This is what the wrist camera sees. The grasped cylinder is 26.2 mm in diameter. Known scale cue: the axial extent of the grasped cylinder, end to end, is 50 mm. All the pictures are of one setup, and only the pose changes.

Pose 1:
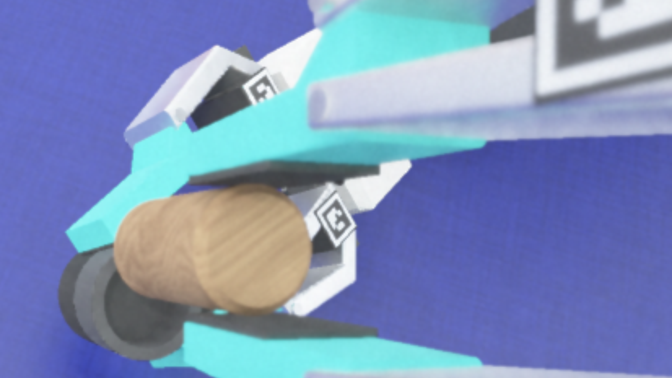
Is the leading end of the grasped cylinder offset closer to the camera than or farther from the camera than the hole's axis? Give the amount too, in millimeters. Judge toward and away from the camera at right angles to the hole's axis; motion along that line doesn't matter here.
9.7 mm closer

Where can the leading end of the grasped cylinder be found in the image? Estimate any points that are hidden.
(157, 248)

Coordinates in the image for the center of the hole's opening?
(147, 301)

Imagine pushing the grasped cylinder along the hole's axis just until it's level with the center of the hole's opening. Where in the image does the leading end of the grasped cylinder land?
(123, 248)

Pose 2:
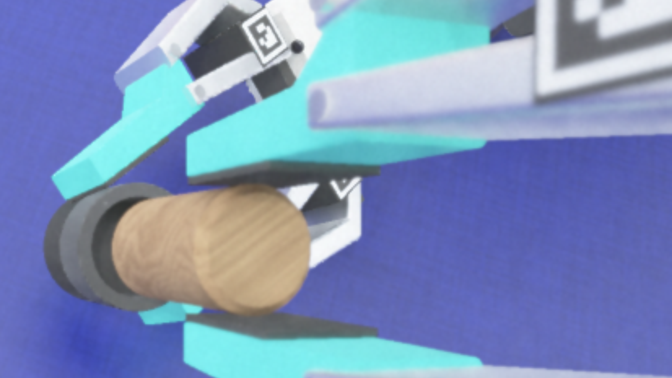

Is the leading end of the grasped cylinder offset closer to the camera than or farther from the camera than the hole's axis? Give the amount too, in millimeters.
0.3 mm farther

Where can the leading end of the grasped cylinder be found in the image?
(156, 248)

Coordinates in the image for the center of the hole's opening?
(139, 247)

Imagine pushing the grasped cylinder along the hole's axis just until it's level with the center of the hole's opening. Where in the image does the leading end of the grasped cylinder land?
(140, 248)

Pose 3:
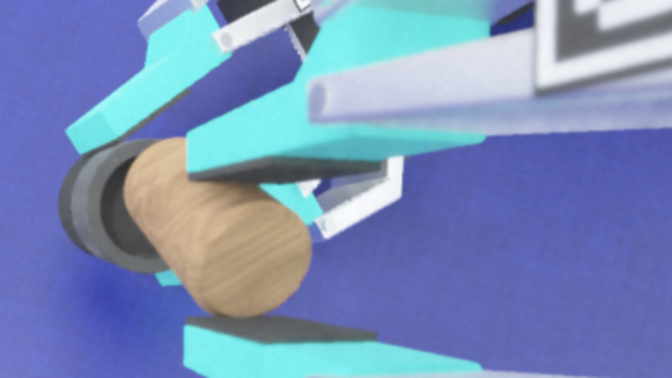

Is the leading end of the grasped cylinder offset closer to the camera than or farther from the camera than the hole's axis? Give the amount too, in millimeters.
3.5 mm farther

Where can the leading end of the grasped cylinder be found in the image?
(171, 184)

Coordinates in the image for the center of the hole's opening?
(151, 206)

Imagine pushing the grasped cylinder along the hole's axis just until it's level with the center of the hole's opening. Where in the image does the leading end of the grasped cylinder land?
(164, 184)

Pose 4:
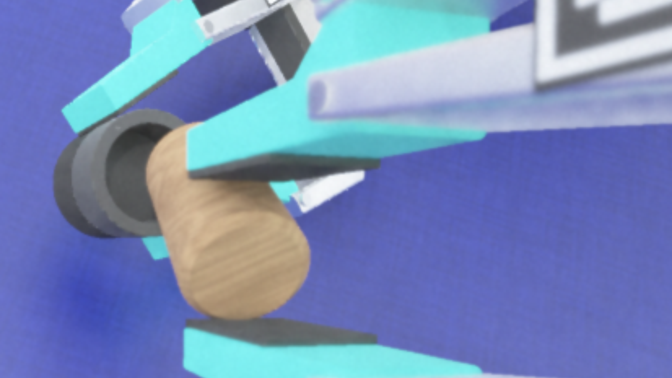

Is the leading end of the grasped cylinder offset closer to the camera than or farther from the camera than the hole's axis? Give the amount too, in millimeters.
3.7 mm farther

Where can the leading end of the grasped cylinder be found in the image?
(195, 167)

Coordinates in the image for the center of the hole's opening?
(151, 172)

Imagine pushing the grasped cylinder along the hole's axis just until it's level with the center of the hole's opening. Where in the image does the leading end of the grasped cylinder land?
(164, 174)
